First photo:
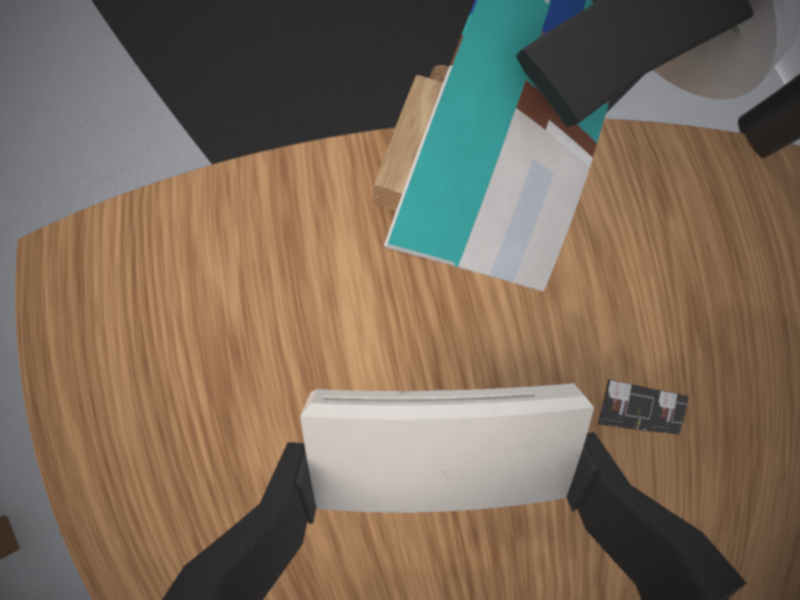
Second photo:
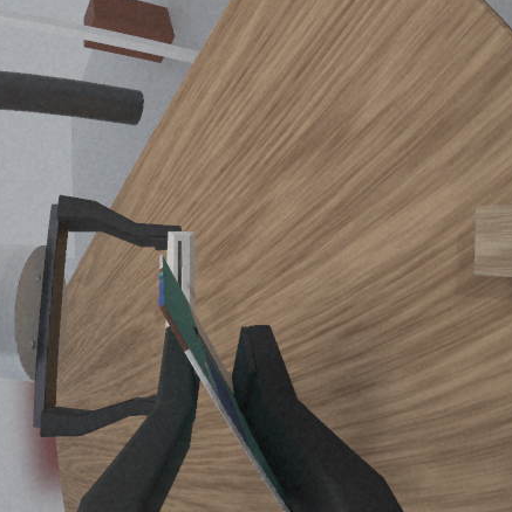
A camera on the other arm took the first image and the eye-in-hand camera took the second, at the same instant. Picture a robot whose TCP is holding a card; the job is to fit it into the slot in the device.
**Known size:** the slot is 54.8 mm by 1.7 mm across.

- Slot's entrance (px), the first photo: (431, 399)
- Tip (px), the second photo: (197, 320)
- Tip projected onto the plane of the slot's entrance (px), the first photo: (471, 388)
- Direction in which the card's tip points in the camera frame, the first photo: [-0.33, 0.91, 0.23]
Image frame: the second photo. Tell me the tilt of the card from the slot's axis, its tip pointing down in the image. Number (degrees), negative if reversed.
-19
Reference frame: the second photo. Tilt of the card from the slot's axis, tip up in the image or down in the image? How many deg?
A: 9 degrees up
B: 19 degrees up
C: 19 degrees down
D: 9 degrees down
B
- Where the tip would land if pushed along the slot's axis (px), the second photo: (190, 326)
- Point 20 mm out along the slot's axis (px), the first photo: (433, 325)
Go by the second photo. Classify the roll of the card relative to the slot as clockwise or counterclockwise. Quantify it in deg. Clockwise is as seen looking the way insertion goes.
Counterclockwise, 29 degrees
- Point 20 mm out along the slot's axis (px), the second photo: (181, 293)
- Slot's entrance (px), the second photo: (179, 301)
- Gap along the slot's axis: 3.14 cm
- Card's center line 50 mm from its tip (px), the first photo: (547, 86)
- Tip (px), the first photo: (480, 273)
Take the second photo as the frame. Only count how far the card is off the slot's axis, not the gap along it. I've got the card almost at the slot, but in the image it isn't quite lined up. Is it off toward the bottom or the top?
bottom
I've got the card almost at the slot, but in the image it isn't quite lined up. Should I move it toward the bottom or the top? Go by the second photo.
top
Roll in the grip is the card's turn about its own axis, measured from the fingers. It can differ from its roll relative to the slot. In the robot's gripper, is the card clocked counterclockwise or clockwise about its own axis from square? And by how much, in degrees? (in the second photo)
Counterclockwise, 29 degrees
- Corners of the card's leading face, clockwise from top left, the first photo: (389, 248), (538, 289), (540, 291), (391, 249)
